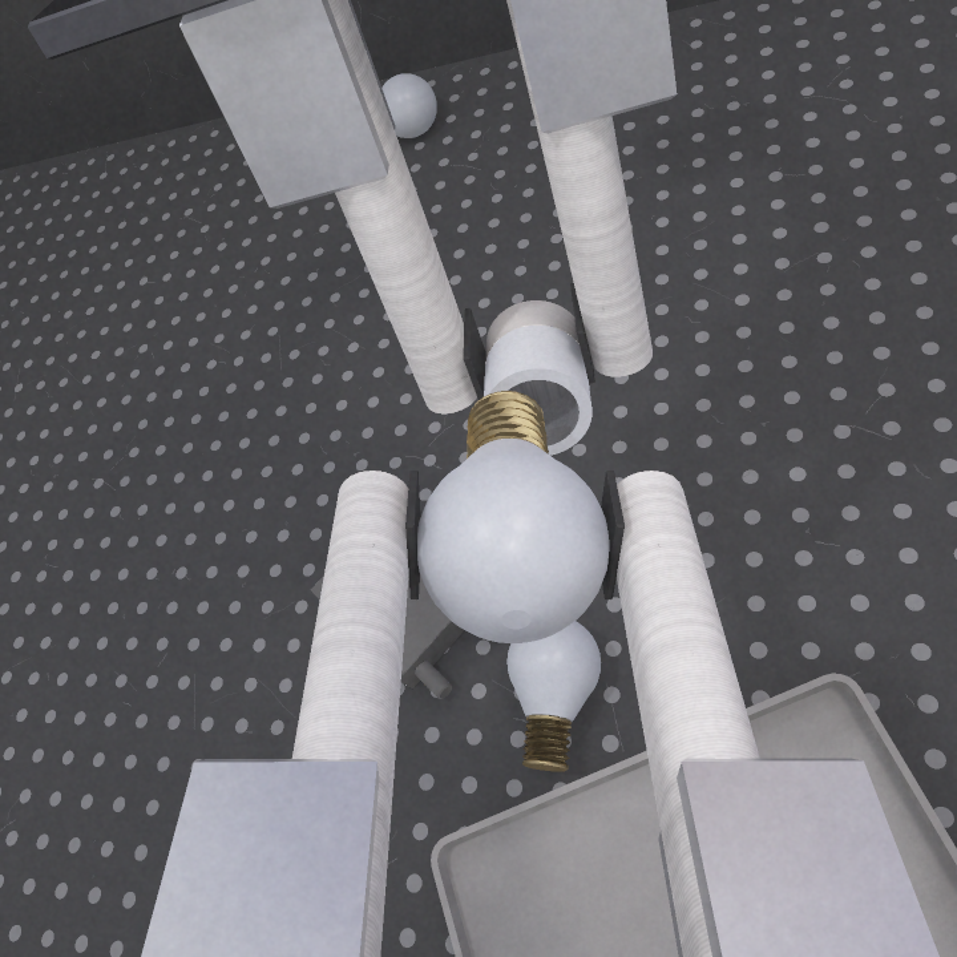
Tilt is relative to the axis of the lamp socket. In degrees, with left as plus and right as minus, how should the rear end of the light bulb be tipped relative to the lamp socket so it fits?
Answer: +2°
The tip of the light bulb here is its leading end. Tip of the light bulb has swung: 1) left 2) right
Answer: 1
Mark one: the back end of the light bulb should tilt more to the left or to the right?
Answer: left
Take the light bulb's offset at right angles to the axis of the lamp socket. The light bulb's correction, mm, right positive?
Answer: 6.9 mm
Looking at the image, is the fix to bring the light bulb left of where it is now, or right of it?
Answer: The fix is to bring it right.
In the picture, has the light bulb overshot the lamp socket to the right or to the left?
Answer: It has overshot to the left.
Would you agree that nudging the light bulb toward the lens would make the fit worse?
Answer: Yes
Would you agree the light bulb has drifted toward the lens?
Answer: Yes
